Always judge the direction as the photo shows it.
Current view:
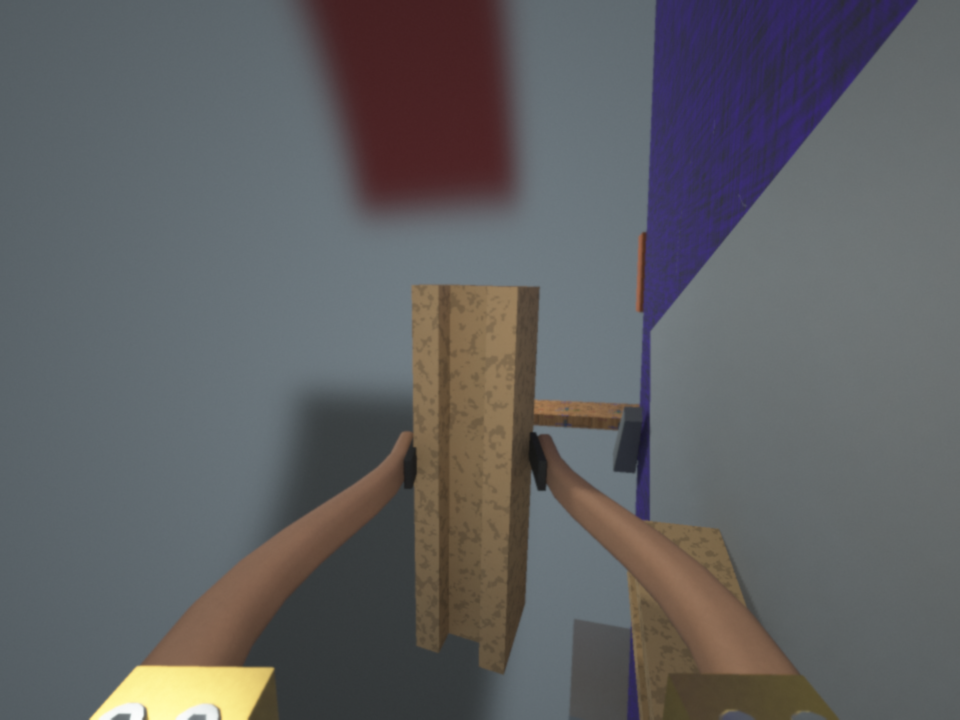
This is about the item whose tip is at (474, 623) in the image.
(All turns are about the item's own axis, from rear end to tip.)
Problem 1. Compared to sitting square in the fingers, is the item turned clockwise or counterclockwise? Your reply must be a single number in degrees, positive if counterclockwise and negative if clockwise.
-19

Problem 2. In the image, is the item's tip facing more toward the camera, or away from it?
Away
